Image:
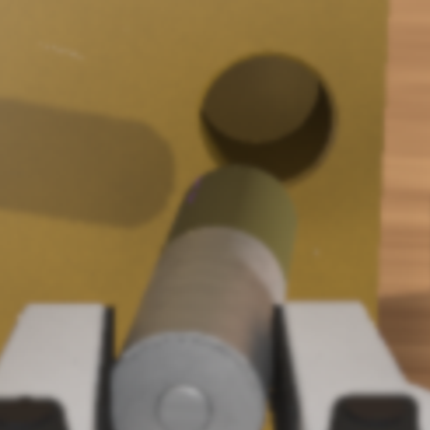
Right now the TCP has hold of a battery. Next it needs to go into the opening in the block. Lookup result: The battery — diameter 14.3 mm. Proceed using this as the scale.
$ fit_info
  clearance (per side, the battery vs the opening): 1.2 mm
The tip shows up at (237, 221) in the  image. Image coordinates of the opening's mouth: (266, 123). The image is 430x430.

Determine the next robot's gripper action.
Swing the battery's back end 8° right and 2° away from the camera, pivoting on its tip. Move the battery 5.4 mm right and 8.3 mm toward the camera. Then guide it straight in.
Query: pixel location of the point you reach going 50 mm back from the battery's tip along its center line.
(184, 407)
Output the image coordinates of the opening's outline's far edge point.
(276, 185)
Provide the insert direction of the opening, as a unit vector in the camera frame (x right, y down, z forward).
[-0.02, -0.41, 0.91]
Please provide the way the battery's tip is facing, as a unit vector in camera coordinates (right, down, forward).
[0.12, -0.39, 0.91]
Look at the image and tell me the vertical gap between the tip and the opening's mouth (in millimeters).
10.1 mm
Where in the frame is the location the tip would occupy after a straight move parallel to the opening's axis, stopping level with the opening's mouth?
(234, 193)
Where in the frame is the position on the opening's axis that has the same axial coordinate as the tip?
(271, 147)
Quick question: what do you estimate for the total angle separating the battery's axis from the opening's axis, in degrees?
8°
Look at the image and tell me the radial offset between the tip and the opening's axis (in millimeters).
9.9 mm
